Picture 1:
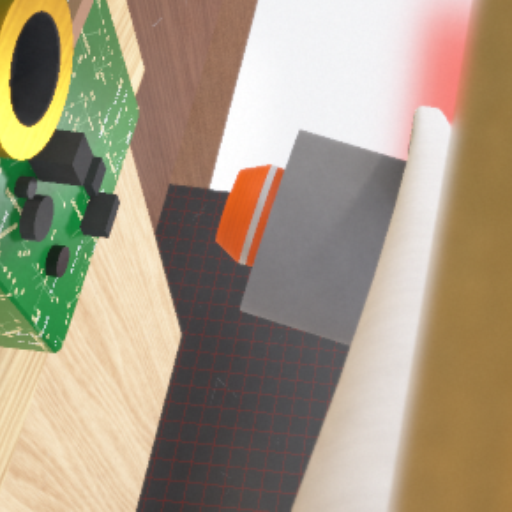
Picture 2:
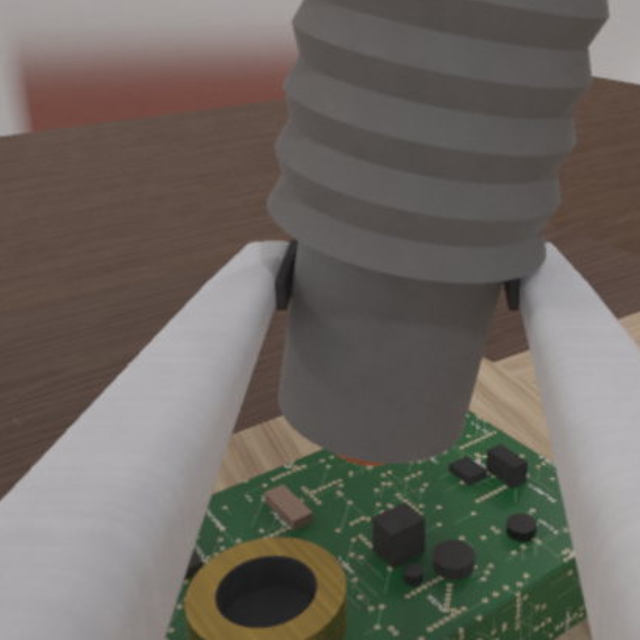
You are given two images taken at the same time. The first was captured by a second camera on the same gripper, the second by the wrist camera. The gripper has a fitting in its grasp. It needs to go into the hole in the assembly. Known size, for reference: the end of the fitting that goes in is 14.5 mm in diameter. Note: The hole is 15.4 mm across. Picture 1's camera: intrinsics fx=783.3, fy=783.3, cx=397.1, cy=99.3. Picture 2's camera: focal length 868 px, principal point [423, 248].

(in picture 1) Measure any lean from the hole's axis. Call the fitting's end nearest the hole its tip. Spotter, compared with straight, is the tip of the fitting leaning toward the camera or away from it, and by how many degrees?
Toward the camera, 4°
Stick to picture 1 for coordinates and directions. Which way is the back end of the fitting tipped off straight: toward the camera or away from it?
The back end is tipped away from the camera.
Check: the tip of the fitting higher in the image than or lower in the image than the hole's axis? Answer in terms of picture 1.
lower
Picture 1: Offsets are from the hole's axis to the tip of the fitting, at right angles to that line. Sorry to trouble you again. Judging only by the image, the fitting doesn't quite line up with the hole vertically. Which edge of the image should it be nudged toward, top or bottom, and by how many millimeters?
Top, 15.3 mm
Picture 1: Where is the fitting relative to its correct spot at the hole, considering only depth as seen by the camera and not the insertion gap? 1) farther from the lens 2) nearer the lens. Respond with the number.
1
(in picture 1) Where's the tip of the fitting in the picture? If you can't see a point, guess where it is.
[228, 204]
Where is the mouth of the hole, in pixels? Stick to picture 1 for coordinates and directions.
[36, 69]
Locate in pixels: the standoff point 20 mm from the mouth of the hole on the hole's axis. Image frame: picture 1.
[183, 88]
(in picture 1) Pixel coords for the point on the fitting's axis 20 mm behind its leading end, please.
[362, 246]
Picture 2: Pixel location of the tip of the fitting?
[364, 443]
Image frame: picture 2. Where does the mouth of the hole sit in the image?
[266, 589]
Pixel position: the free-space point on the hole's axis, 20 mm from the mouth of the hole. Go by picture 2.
[258, 483]
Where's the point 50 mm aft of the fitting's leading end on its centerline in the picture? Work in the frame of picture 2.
[431, 107]
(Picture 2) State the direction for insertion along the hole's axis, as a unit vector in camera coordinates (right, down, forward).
[0.00, 0.94, 0.35]
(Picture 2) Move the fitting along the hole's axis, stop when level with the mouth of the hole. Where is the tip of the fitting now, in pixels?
[369, 593]
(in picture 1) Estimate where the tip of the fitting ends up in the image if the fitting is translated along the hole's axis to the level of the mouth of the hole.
[33, 180]
